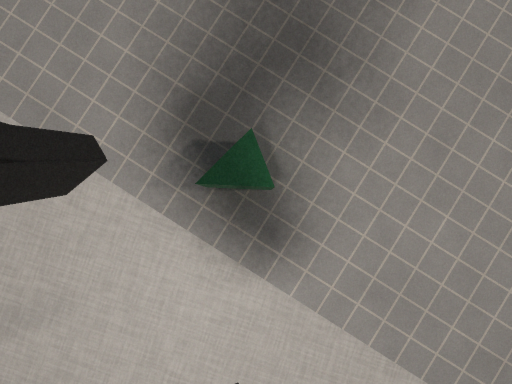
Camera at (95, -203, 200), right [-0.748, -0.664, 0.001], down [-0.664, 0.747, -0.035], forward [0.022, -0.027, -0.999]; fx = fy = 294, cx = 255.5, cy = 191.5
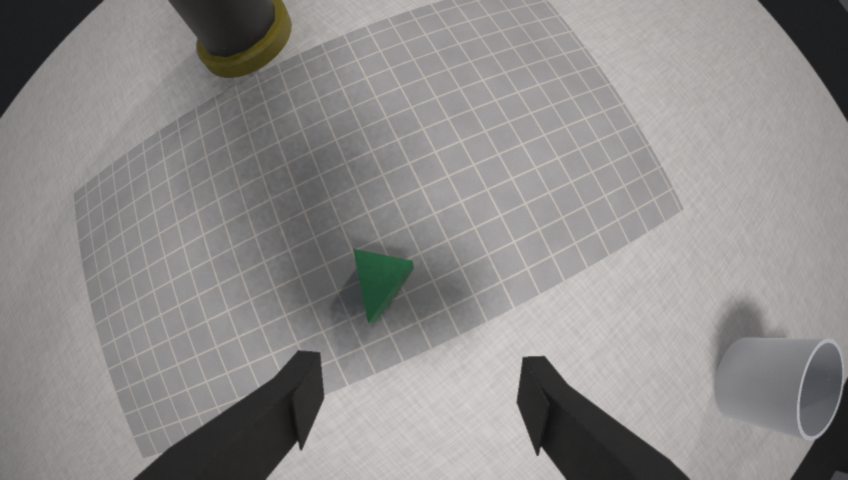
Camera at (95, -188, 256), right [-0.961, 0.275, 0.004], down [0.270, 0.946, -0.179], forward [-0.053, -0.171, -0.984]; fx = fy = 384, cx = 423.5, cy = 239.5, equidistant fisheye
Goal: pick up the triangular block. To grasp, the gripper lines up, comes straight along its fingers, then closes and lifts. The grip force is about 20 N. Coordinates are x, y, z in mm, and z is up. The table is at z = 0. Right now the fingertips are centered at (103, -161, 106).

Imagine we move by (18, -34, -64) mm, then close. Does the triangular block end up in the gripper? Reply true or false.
false
